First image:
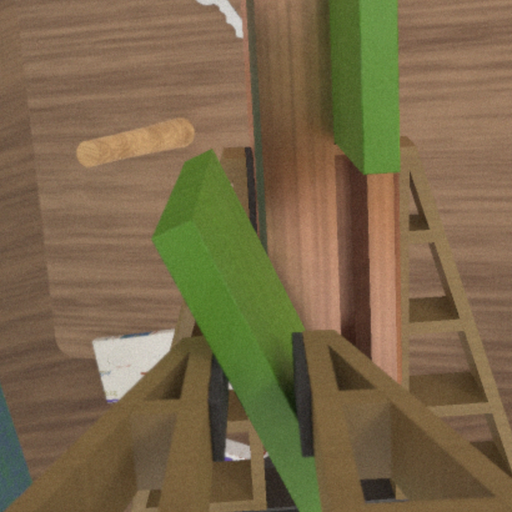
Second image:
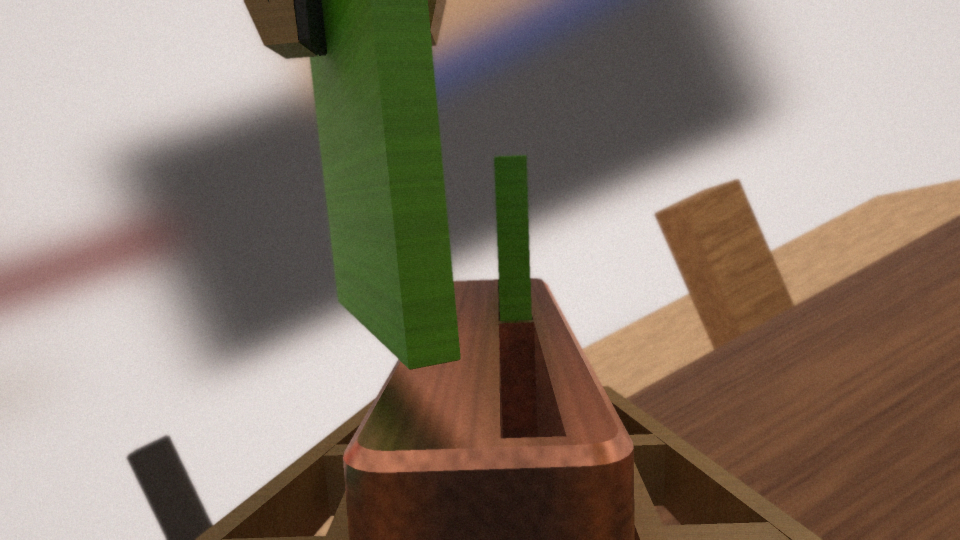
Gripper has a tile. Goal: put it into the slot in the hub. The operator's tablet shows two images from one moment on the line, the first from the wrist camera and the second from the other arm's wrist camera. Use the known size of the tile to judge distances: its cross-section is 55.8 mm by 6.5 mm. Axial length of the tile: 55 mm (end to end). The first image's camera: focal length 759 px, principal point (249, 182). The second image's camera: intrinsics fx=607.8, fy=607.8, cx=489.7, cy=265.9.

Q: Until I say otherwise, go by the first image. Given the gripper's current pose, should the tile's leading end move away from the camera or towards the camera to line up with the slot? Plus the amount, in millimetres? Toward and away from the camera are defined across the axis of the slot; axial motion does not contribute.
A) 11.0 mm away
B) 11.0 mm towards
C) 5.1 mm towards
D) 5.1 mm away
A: A
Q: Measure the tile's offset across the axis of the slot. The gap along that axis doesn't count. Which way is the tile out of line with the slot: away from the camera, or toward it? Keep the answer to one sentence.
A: It is out of line toward the camera.
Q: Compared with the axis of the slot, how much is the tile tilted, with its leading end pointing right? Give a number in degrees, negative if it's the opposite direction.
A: 2.5
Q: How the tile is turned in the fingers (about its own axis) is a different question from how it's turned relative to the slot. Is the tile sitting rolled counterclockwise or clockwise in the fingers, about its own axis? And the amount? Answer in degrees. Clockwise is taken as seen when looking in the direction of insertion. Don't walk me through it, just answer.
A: counterclockwise, 22.9°
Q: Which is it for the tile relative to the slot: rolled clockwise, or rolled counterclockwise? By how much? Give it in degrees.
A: counterclockwise, 22.9°
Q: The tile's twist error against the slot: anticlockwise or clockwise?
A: The twist error is anticlockwise.
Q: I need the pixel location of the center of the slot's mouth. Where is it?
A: (354, 276)
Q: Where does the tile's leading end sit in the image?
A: (257, 268)
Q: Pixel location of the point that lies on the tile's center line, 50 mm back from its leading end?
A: (259, 379)
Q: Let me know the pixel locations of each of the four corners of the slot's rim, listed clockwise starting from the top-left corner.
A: (334, 155), (366, 152), (372, 389), (342, 392)
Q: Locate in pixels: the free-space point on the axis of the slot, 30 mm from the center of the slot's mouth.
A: (382, 331)
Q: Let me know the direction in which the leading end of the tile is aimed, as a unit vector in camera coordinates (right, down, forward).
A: [0.00, -0.23, 0.97]
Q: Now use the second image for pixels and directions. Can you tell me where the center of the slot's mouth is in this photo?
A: (522, 362)
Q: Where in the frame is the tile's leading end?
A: (384, 324)
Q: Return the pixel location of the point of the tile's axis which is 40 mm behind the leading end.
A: (356, 67)
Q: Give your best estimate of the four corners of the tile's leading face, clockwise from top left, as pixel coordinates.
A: (338, 302), (370, 298), (460, 360), (408, 370)
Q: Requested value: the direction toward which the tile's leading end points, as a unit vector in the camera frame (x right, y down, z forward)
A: [0.08, 0.99, 0.13]
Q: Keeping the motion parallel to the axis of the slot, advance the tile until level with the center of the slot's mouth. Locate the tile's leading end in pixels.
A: (386, 358)
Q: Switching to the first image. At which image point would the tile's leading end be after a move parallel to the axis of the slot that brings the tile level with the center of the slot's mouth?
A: (256, 260)
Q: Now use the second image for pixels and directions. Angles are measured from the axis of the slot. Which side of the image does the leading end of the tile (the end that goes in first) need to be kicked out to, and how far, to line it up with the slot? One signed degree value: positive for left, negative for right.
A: 2.5°
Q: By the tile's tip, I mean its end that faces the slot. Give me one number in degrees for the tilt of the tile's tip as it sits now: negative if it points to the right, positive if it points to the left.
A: -2.5°
